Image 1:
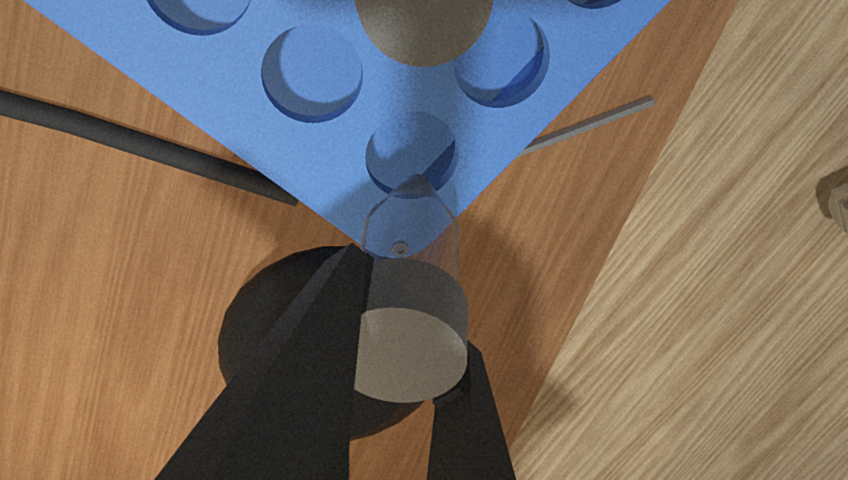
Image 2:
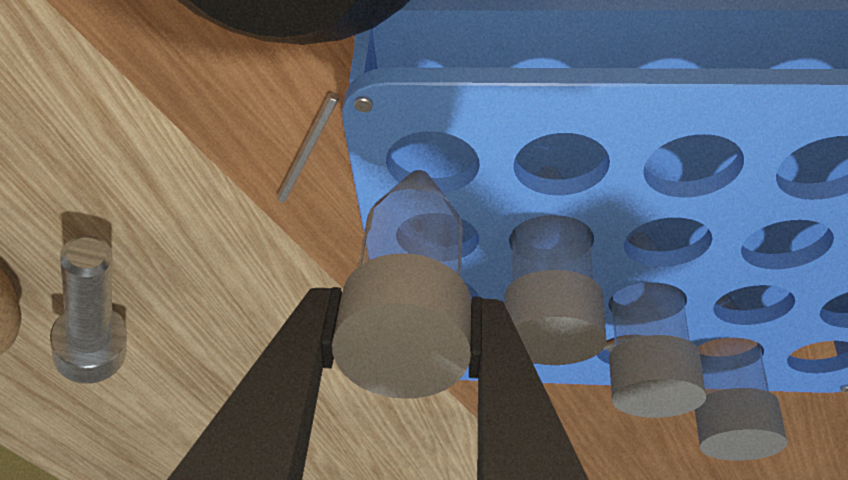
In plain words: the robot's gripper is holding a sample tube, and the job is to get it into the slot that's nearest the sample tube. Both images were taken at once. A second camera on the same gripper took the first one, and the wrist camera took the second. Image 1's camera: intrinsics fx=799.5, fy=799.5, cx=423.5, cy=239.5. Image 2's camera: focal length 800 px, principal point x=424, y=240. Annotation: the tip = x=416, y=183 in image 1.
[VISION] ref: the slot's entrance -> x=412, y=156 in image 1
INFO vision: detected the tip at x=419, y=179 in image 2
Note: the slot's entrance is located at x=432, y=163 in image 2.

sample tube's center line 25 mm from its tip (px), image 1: x=409, y=253
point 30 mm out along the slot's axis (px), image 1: x=432, y=214
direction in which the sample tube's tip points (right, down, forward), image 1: [0.05, -0.63, 0.78]
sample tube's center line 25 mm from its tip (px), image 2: x=411, y=249
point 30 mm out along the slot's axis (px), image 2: x=424, y=271
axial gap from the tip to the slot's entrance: 7 mm
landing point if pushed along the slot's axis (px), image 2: x=421, y=156
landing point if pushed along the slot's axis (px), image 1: x=412, y=171

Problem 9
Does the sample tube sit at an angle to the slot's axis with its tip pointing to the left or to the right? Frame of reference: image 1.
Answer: right

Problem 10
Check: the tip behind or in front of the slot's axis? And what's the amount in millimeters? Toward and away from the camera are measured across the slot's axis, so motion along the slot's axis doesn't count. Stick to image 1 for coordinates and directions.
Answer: behind, 4 mm

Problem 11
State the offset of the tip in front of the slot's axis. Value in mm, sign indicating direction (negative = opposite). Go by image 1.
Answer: -4

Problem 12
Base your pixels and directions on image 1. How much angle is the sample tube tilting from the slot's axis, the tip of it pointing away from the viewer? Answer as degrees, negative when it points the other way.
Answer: -7

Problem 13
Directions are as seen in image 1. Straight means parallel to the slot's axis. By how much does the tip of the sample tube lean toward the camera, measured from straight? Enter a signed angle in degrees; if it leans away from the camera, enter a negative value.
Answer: 7°
